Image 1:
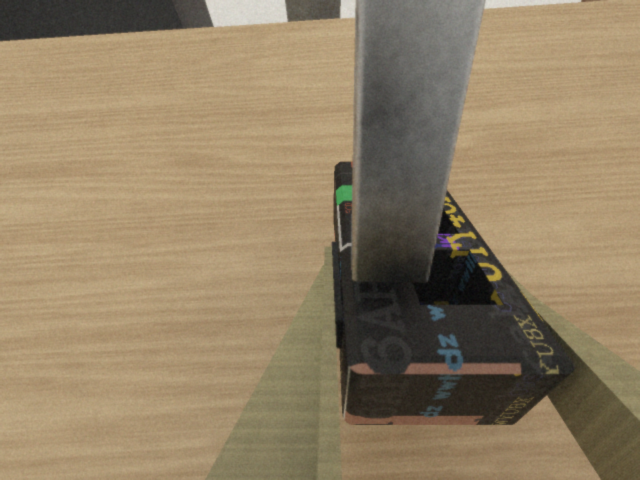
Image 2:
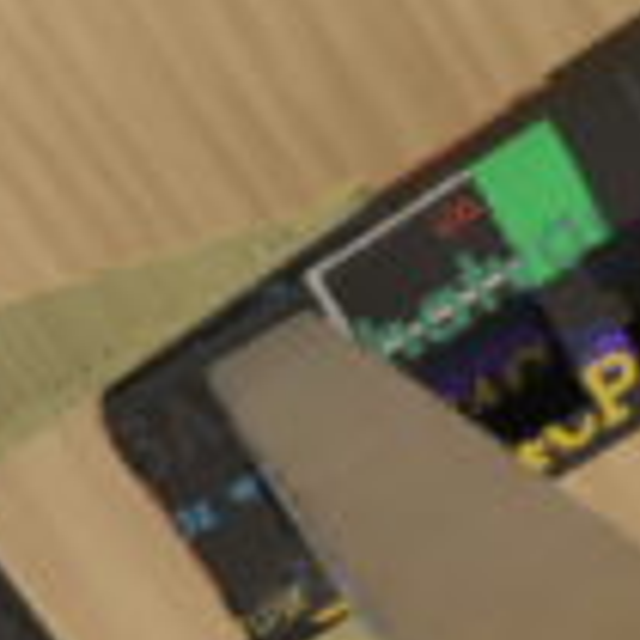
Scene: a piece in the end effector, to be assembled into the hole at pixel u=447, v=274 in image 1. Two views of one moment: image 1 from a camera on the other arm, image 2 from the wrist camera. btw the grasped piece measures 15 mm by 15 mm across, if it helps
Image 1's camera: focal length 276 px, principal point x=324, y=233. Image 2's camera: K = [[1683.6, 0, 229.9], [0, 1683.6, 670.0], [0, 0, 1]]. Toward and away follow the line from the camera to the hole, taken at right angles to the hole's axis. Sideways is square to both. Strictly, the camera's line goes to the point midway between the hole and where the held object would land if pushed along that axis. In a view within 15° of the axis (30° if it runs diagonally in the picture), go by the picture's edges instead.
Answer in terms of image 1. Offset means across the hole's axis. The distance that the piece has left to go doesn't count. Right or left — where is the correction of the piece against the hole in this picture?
Right
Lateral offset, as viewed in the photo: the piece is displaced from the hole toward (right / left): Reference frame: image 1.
Left
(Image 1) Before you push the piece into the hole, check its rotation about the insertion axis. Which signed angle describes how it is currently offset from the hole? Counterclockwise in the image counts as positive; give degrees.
-4°
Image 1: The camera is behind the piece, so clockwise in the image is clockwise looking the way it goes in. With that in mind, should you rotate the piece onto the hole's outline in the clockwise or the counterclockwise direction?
Rotate it in the counterclockwise direction.
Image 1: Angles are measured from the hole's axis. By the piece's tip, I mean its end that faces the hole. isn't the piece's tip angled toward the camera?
yes
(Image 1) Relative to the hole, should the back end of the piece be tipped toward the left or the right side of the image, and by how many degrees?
Toward the right side, 4 degrees
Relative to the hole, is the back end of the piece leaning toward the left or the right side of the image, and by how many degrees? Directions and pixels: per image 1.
Toward the left side, 4 degrees
